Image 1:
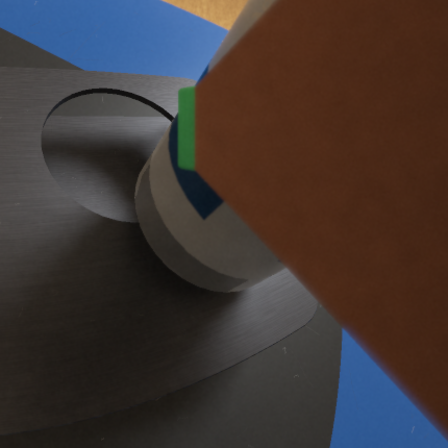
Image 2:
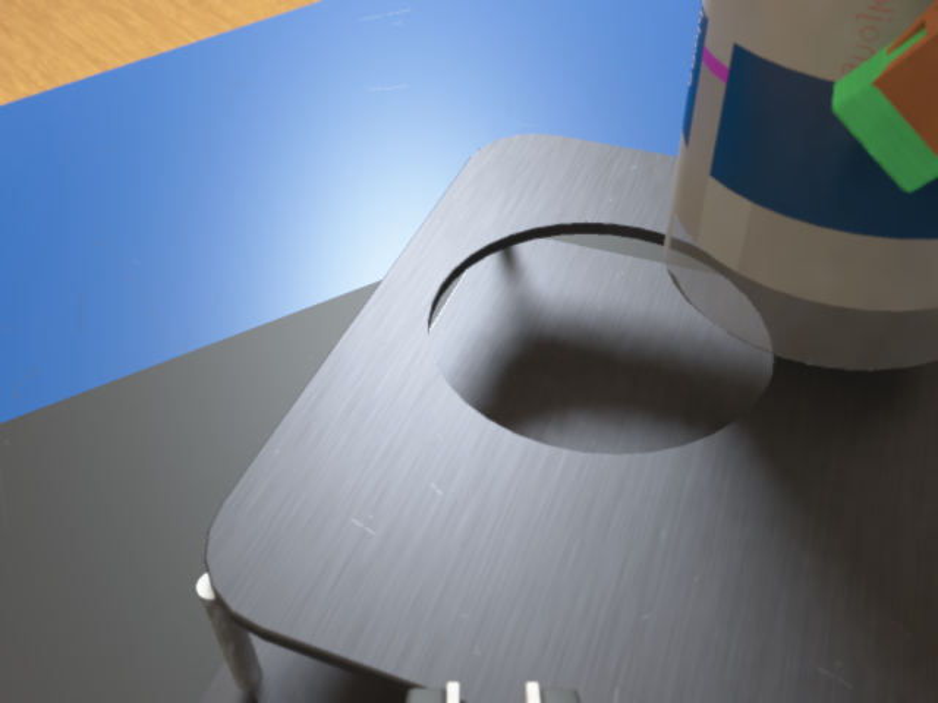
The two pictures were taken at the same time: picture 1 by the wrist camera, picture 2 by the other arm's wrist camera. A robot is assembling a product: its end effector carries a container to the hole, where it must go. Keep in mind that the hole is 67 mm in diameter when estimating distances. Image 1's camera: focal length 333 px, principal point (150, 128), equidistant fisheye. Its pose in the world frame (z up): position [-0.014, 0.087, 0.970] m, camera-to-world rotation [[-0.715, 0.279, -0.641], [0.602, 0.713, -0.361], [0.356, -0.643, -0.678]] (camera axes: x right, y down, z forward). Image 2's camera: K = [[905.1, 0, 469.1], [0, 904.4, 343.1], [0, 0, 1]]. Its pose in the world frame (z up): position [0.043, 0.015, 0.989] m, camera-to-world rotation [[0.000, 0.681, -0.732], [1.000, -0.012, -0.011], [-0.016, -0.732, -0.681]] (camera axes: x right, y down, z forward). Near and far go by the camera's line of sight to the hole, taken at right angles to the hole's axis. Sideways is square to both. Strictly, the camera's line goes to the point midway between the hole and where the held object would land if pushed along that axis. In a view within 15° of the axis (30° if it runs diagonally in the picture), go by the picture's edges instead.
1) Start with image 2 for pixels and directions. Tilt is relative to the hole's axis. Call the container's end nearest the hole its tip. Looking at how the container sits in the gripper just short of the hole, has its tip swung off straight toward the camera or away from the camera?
Its tip has swung 2° toward the camera.
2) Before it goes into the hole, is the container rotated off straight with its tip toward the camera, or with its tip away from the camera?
It's rotated with its tip toward the camera.
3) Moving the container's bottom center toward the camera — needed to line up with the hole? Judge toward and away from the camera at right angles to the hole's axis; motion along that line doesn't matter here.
yes
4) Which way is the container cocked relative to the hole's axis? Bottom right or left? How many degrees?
0 degrees
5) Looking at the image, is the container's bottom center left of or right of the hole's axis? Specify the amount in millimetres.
38.6 mm right
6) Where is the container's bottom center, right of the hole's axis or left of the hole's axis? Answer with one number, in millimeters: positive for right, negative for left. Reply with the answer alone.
38.6
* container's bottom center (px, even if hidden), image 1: (211, 214)
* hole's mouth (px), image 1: (124, 146)
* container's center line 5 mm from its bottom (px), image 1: (218, 207)
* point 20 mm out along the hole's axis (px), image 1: (141, 112)
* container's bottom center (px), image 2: (819, 271)
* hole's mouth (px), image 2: (599, 322)
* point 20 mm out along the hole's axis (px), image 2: (608, 239)
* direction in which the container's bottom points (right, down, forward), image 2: [0.01, 0.75, 0.66]
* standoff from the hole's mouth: 7.6 mm
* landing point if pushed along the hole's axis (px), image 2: (810, 301)
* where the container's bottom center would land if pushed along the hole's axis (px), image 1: (201, 223)
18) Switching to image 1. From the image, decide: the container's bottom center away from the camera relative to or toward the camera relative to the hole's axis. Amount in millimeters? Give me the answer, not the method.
9.0 mm toward
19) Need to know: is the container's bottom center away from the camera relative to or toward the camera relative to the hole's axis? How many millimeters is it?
9.0 mm toward
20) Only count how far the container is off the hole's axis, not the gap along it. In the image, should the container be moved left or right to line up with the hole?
Left
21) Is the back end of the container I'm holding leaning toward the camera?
No.
